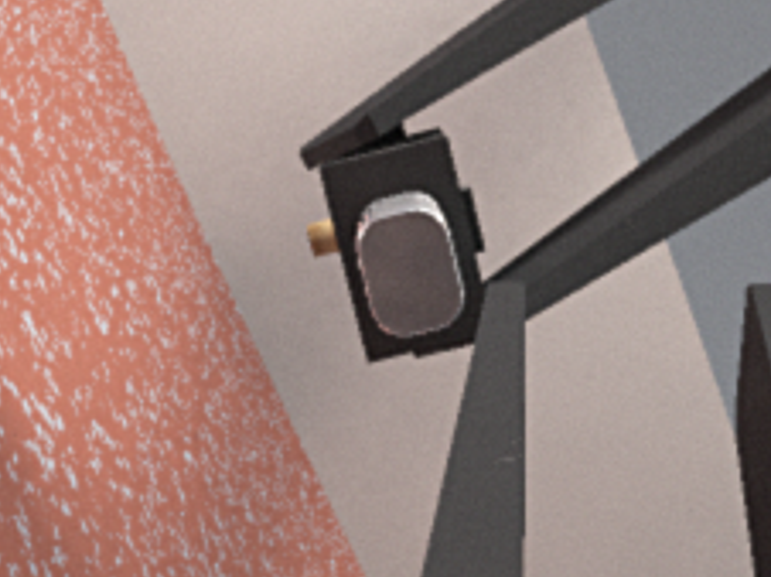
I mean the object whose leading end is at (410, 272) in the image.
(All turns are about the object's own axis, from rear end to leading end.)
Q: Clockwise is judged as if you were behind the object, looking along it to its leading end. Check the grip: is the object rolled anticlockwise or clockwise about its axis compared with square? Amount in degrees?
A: 16° anticlockwise
